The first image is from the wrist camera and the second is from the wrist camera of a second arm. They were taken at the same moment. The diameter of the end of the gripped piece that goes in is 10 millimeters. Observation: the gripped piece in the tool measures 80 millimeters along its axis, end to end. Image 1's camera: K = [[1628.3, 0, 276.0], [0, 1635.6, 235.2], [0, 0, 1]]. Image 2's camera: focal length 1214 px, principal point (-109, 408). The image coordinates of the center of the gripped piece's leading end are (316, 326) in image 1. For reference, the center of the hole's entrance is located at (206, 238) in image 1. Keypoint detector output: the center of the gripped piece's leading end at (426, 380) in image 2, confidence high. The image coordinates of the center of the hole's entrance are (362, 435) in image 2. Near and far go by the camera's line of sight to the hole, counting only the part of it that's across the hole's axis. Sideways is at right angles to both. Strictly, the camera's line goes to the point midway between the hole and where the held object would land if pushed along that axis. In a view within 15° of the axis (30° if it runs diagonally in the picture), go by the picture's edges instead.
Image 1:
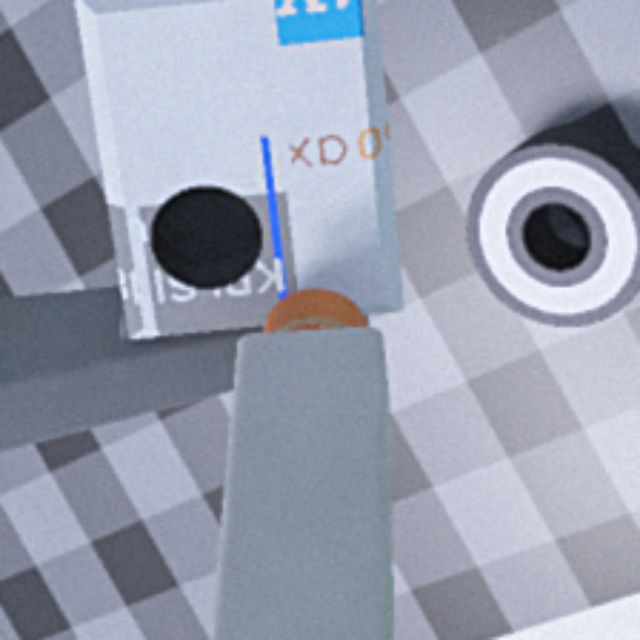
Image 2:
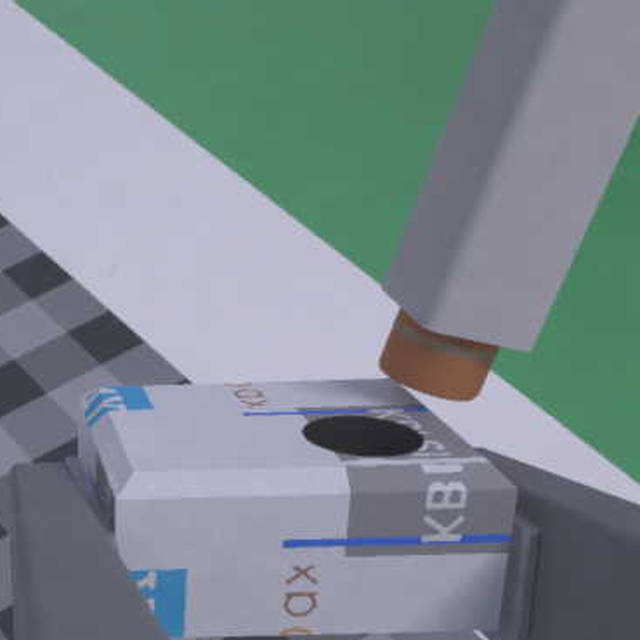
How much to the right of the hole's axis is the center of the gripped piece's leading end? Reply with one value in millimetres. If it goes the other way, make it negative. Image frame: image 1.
10.7
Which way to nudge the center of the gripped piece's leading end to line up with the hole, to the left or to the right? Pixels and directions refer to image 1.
left
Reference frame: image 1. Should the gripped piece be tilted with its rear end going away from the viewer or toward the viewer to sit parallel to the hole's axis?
toward
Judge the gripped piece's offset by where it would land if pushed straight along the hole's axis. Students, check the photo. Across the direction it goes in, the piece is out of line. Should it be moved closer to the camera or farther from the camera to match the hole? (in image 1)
Closer
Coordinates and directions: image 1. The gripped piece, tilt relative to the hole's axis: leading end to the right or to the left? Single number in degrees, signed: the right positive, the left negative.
2
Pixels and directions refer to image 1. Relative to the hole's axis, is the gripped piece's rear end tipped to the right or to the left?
left
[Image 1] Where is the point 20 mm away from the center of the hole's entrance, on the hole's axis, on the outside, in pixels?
(197, 331)
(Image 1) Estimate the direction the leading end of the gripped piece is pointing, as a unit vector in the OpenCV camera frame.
[0.04, -0.61, 0.79]
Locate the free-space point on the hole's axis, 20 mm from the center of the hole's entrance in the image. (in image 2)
(382, 226)
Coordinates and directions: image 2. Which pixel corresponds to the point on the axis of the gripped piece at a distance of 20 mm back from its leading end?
(507, 190)
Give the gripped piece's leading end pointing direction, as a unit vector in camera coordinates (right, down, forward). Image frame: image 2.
[-0.21, 0.89, 0.40]
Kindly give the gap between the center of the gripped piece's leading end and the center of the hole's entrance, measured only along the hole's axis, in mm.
2.0
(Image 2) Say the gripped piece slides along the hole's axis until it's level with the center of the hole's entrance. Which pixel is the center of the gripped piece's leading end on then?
(424, 399)
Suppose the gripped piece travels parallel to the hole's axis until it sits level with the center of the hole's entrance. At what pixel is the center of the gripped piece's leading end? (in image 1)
(316, 317)
